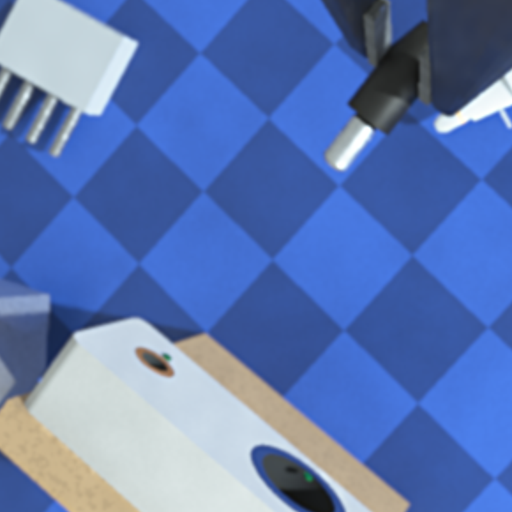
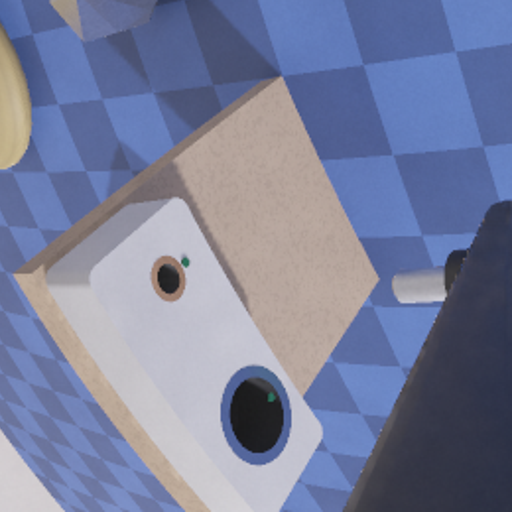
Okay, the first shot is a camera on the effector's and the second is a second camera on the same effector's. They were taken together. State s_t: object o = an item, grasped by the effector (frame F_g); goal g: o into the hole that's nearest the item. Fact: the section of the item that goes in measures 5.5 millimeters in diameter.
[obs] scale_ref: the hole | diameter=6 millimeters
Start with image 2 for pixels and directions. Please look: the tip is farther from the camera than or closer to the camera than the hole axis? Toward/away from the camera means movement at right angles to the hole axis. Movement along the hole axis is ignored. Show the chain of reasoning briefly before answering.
Image 2: tip at [398, 286], hole at [168, 278]
Image 1: tip at [332, 165], hole at [154, 362]
Let g be the gap along the axis, d the offset away from image 2's camera, and s the offset downward in image 2
s ≈ 4.0 mm
In image 2 it looks 35.5 mm out along the axis: 0.65 g + 0.76 d - 0.02 s = 35.5
In image 1 it looks 47.6 mm out along the axis: 0.94 g + 0.24 d - 0.26 s = 47.6
Solving: g = 50.9 mm, d = 3.3 mm
So: farther
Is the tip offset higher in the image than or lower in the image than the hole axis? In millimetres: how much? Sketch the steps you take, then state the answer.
Tip at [398, 286], hole at [168, 278]
Gap along the axis ≈ 51.1 mm
Pushed straight in, it lands at [182, 298]
Its miss has a component of 20.5 px down in the image
Scale that way ≈ 5.13 px/mm
Offset = 20.5 / 5.13 = 4.0 mm
So: lower, 4.0 mm
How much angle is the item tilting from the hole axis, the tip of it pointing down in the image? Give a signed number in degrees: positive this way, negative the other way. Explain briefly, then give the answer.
Tip at [398, 286]
10 mm back along its center line: [454, 282]
If it were straight, that would be at [453, 280]
The difference has a component of 1.7 px down in the image
At about 6.47 px/mm, that's 1.7 / 6.47 = 0.3 mm
Its tail end leans asin(0.3 / 10) = 2° that way, so its tip points up in the image
So: -2
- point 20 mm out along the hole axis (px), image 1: [215, 279]
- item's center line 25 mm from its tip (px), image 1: [412, 60]
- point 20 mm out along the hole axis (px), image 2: [240, 275]
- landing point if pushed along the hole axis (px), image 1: [175, 378]
